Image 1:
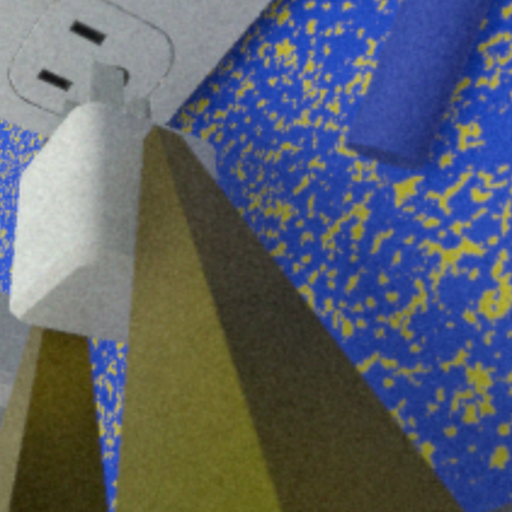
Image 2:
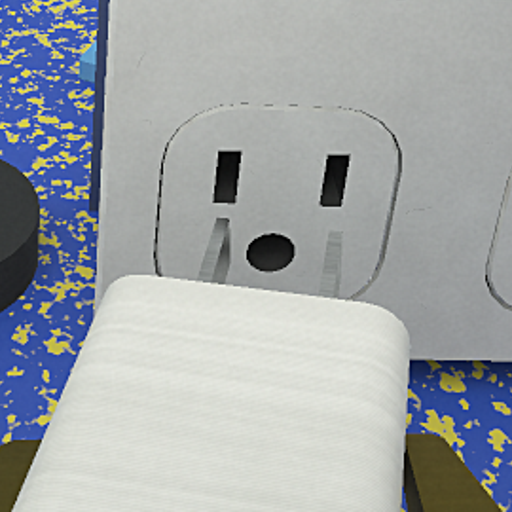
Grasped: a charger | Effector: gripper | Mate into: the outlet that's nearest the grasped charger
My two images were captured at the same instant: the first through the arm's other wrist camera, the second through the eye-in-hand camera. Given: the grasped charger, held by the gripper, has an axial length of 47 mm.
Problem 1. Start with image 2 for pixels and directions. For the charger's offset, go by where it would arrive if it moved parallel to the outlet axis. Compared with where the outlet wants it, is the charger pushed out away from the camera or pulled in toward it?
Pushed out
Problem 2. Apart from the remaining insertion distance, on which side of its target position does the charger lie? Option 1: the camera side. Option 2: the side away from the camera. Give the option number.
2
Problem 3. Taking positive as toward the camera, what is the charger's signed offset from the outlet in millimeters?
-4 mm
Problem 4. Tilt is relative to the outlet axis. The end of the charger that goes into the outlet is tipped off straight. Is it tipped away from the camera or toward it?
away
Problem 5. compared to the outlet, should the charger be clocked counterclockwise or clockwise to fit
clockwise
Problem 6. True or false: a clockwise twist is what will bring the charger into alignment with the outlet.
True
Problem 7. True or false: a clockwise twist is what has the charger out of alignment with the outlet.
False
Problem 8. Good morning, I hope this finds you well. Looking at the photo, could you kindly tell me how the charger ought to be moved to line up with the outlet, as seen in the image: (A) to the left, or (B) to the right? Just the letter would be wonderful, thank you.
B
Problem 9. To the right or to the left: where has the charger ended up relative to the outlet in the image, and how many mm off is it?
To the left, 1 mm
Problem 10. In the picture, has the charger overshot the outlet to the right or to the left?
It has overshot to the left.
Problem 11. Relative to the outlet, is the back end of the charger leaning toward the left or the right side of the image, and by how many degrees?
Toward the left side, 14.9 degrees
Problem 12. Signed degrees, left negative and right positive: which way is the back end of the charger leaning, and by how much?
-14.9°
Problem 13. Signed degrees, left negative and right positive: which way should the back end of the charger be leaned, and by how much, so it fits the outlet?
+14.9°
